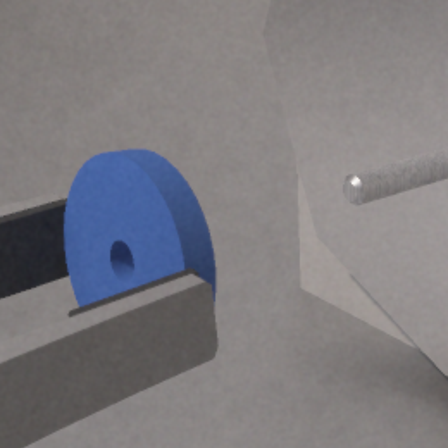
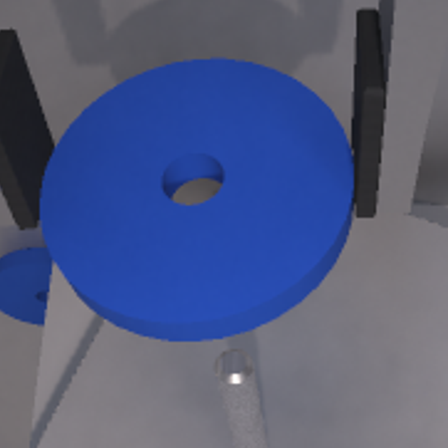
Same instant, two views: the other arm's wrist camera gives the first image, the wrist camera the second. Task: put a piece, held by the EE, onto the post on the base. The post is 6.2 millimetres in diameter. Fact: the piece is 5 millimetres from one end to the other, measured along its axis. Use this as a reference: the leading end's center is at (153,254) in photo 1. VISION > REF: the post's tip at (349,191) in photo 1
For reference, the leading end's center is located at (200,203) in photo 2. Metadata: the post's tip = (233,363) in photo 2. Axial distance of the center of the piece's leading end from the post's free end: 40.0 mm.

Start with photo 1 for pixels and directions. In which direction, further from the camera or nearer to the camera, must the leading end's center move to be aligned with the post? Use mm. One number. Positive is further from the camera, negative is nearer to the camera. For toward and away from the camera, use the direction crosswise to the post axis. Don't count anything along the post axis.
-0.5
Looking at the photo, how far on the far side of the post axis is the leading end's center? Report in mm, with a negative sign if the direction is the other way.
0.5
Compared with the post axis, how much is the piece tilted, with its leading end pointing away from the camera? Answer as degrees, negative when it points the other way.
4
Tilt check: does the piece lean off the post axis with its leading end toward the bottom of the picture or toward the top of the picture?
Down
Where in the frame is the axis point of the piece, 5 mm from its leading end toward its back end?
(124,260)
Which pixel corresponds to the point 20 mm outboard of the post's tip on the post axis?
(257,217)
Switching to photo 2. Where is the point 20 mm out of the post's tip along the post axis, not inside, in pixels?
(218,297)
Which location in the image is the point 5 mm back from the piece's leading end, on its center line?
(193,180)
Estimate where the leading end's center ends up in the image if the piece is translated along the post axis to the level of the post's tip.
(232,356)
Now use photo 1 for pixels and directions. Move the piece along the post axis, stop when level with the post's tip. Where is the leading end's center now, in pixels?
(349,197)
